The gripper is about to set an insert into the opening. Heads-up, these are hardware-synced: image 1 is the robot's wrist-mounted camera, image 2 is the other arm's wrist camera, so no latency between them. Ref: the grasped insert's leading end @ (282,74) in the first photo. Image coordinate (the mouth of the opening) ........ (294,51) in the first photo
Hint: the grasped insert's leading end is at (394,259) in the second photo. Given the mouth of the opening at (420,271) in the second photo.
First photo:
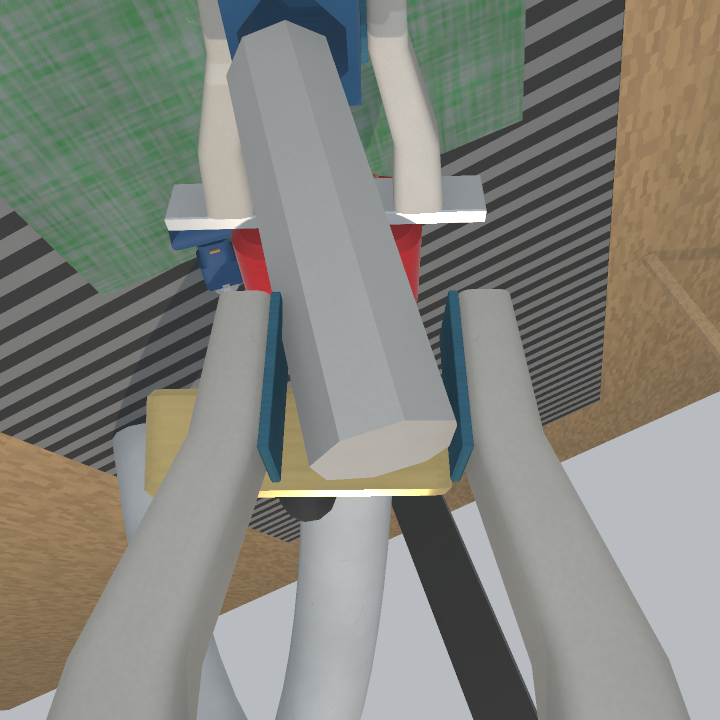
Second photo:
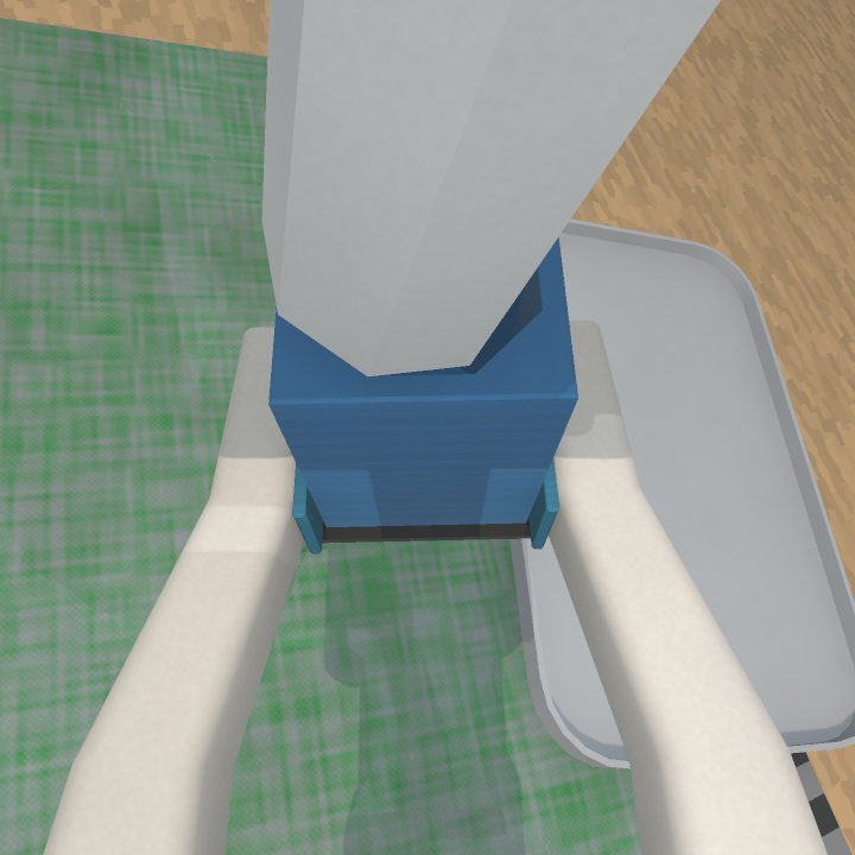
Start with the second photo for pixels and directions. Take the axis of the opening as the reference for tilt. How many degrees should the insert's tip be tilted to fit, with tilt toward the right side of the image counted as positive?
13°
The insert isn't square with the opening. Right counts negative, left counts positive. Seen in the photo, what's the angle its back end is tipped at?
-13°
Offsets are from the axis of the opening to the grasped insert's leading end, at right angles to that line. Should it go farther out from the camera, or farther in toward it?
Farther out from the camera, 2.1 mm.
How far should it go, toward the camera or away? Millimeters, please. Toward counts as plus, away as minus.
-2.1 mm
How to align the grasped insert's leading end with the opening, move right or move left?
right
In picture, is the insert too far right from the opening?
No
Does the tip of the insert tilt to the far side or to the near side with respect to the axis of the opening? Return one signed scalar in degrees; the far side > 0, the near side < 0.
5
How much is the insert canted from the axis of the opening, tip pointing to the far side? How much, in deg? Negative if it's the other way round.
5
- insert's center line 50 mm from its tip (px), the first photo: (329,243)
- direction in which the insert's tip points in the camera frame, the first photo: [-0.24, -0.86, 0.44]
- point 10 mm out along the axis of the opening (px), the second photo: (419,205)
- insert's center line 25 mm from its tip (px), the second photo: (466,47)
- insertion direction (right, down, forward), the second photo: [0.00, 0.41, 0.91]
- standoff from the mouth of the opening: 5.0 mm
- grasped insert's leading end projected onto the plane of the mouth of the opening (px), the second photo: (396,289)
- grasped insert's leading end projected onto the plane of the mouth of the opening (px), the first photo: (284,61)
